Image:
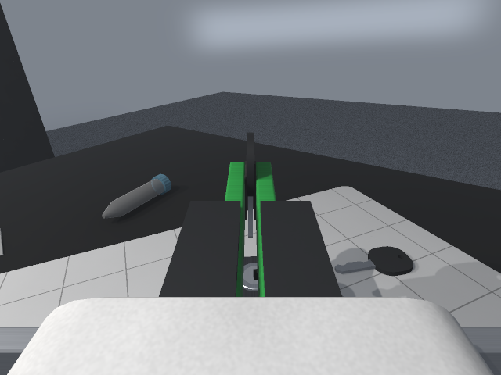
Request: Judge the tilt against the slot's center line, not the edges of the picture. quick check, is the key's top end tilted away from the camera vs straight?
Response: no
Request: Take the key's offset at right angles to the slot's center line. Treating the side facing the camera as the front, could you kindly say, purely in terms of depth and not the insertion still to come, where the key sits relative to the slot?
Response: Behind it
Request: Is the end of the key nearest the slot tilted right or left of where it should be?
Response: left
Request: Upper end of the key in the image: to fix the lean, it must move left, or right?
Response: left
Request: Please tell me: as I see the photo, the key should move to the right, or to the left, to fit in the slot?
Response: To the right
